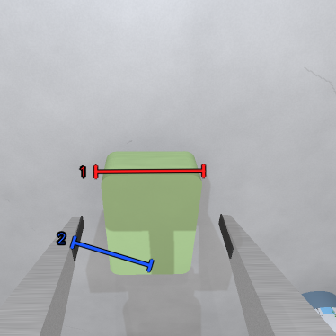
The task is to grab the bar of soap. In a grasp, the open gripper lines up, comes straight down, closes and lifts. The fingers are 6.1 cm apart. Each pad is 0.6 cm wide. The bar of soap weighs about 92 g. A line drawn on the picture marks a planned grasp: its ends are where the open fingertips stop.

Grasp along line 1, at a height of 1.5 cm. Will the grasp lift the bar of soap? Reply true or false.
true
